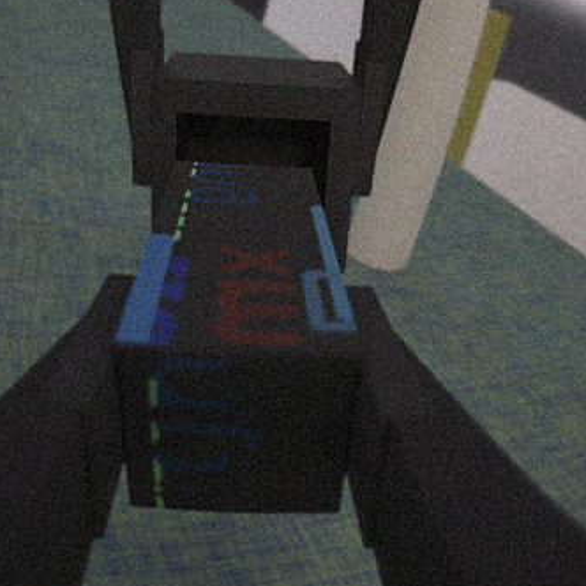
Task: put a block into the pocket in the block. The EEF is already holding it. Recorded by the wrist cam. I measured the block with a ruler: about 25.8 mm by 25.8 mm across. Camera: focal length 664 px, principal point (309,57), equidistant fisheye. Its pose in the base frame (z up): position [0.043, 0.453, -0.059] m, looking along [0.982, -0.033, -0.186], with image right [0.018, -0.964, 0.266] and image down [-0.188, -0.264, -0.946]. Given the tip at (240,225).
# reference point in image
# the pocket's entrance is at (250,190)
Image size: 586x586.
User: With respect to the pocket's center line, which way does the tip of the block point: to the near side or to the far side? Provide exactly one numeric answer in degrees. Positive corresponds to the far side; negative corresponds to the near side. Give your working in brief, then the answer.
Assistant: Tip at (240,225)
50 mm back along its center line: (237,377)
If it were straight, that would be at (234,376)
The difference has a component of 0.4 px to the far side
At about 6.08 px/mm, that's 0.4 / 6.08 = 0.1 mm
Its back end leans asin(0.1 / 50) = 0° that way
=> 0

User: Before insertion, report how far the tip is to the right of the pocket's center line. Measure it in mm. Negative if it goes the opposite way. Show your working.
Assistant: Tip at (240,225), pocket at (250,190)
Gap along the axis ≈ 18.9 mm
Pushed straight in, it lands at (242,192)
Its miss has a component of 7.8 px left
Scale that way ≈ 4.48 px/mm
Offset = 7.8 / 4.48 = 1.7 mm
=> -1.7

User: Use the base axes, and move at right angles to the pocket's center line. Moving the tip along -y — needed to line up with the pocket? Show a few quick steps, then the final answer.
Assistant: Move right ≈ 1.7 mm, along [0.09, -0.97, 0.20]
Move to the far side ≈ -0.7 mm, along [-0.04, -0.21, -0.98]
y: 1.7 × -0.97 + -0.7 × -0.21 = -1.5 mm
=> yes

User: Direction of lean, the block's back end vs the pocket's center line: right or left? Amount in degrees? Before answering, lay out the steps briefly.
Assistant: Tip at (240,225)
50 mm back along its center line: (237,377)
If it were straight, that would be at (234,376)
The difference has a component of 2.7 px right
At about 7.84 px/mm, that's 2.7 / 7.84 = 0.3 mm
Its back end leans asin(0.3 / 50) = 0° that way
=> 0°

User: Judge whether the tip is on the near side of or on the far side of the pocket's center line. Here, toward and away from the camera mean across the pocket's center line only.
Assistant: far side

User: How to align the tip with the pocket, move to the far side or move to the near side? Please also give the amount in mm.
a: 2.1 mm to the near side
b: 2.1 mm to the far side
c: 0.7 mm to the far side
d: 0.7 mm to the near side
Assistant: d

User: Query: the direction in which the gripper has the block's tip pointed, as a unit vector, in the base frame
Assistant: [0.99, 0.09, -0.06]

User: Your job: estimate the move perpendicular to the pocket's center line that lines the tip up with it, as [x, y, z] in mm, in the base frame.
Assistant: [0.2, -1.6, 1.0]
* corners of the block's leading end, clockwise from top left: (178,162), (308,169), (299,283), (177,277)
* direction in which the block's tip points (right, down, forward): [-0.08, -0.15, 0.98]
